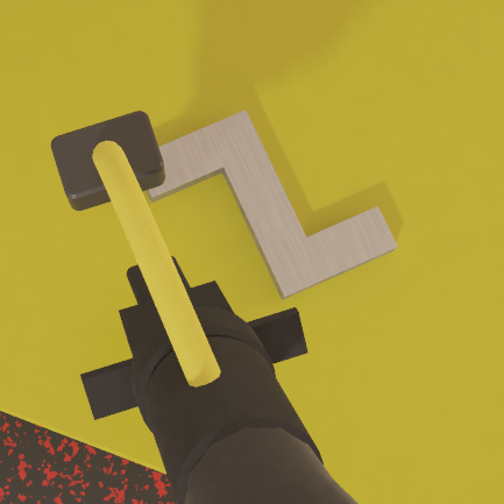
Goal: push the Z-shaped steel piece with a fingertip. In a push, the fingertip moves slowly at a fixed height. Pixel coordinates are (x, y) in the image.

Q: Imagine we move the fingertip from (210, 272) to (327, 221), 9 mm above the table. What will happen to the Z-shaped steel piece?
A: It slides, and turns counterclockwise by about 40° (seen from above).
